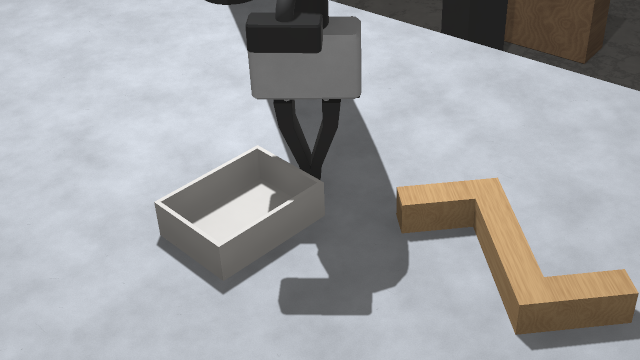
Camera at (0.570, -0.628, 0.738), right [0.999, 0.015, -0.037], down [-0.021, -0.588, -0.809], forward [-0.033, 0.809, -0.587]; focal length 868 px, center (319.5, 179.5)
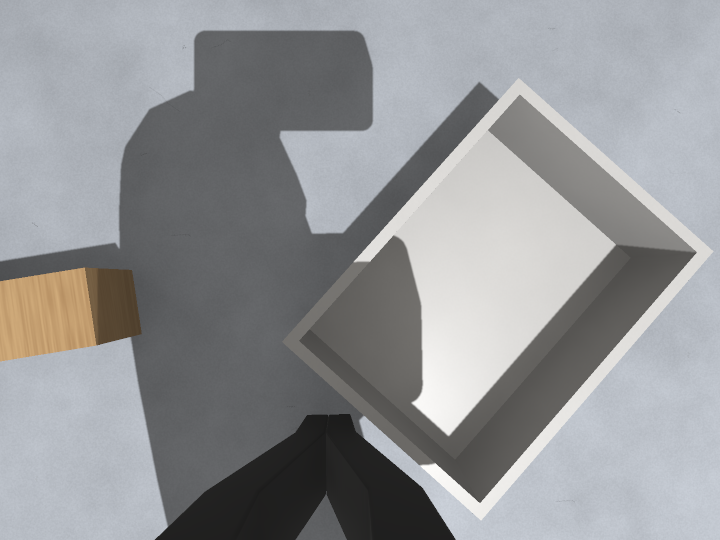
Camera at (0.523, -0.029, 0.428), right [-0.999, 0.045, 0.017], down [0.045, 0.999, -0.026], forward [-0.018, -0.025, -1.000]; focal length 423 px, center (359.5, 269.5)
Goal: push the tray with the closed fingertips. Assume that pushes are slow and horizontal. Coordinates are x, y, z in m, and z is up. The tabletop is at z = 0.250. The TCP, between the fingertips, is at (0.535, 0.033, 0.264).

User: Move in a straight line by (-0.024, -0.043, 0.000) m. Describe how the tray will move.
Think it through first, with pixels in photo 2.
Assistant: The push goes from (328, 443) to (385, 326).
In photo 2, it goes mostly up.
The center of mass is at (478, 293).
The push's line passes left of the center of mass.
Pushing up, left of the center of mass, turns it clockwise.
Answer: It slides, and turns clockwise by about 15° (seen from above).
